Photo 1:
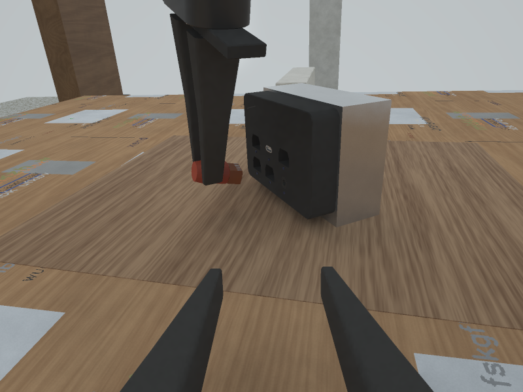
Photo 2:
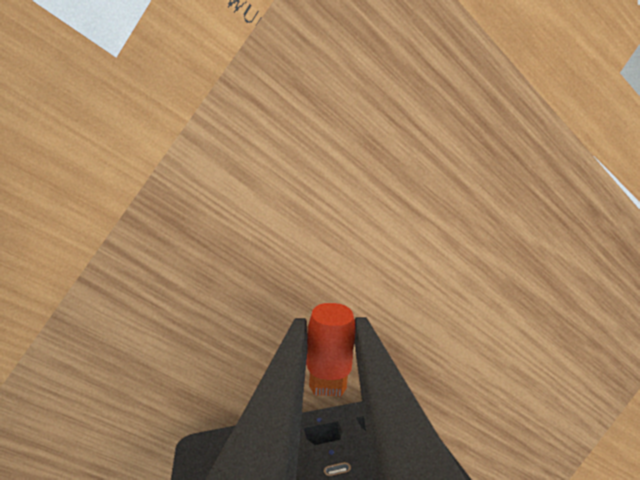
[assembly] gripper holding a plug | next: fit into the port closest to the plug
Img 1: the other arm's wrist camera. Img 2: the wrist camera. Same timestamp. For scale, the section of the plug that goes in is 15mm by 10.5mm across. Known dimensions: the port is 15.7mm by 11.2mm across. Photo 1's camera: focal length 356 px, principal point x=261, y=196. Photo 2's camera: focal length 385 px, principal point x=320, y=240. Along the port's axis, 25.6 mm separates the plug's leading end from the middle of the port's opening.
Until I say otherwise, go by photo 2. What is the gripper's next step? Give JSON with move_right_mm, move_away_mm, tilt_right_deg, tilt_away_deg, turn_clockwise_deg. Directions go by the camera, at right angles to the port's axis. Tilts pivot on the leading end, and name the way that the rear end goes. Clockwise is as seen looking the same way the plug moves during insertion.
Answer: {"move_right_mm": -2.0, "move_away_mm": 4.2, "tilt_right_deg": -4, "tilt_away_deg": 12, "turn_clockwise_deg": -15}

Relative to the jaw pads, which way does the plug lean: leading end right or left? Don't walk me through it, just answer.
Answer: left
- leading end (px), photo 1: x=238, y=172
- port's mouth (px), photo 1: x=269, y=172
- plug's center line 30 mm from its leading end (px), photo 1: x=200, y=171
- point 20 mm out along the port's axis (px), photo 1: x=246, y=177
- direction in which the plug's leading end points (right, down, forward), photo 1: [0.89, 0.00, 0.45]
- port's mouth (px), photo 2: x=324, y=433
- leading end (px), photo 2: x=327, y=385
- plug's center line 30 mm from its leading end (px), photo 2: x=331, y=324
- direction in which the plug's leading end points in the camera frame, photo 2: [-0.04, 0.90, 0.43]
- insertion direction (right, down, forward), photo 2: [0.03, 0.97, 0.23]
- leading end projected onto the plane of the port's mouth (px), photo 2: x=329, y=440
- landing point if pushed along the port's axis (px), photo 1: x=268, y=166
